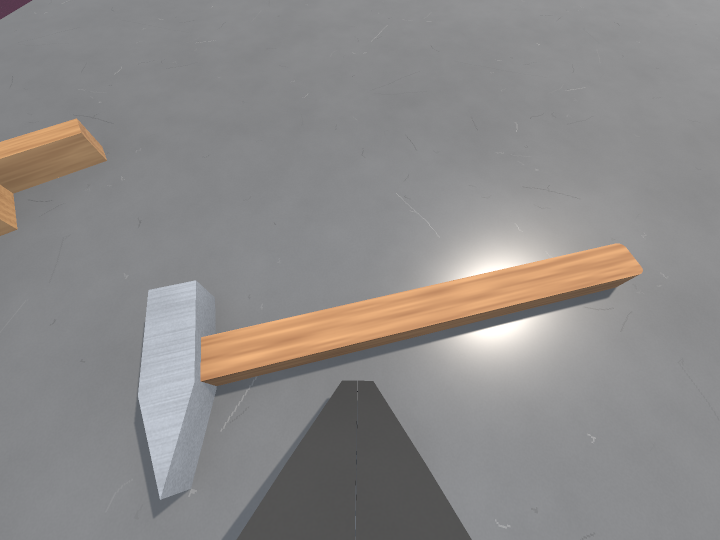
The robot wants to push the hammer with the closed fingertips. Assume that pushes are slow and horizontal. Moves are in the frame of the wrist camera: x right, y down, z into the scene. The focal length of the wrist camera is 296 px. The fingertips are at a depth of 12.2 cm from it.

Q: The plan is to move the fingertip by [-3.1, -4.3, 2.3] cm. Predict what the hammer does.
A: It slides, and turns counterclockwise by about 40° (seen from above).
